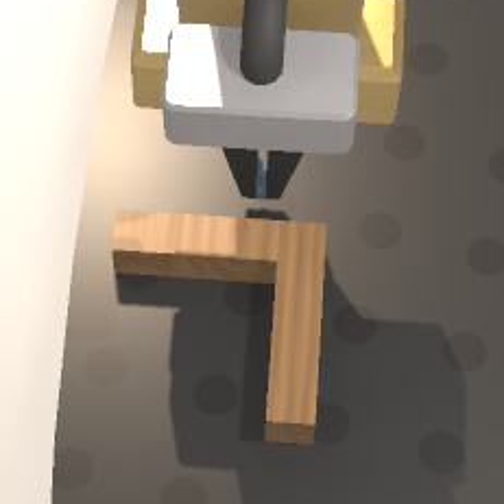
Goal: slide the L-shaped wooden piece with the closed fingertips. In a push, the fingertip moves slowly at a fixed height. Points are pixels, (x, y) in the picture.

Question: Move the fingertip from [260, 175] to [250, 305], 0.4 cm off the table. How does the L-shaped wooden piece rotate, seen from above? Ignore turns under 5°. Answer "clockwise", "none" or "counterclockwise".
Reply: none
